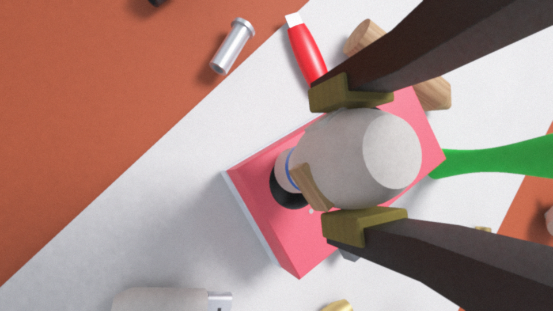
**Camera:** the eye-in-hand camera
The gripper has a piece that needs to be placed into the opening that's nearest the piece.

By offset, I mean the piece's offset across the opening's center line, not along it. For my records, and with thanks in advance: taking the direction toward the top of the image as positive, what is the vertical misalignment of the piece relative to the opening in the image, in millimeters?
+4.8 mm

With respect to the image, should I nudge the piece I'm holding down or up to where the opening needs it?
down

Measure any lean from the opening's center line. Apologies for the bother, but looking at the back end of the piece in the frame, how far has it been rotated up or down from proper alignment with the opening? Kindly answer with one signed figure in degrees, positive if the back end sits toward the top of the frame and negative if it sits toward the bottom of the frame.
+3°

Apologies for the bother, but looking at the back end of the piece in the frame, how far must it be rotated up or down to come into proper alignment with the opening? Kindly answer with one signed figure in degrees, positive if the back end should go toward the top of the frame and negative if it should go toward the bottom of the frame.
-3°

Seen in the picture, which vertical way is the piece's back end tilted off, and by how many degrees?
Up, 3°
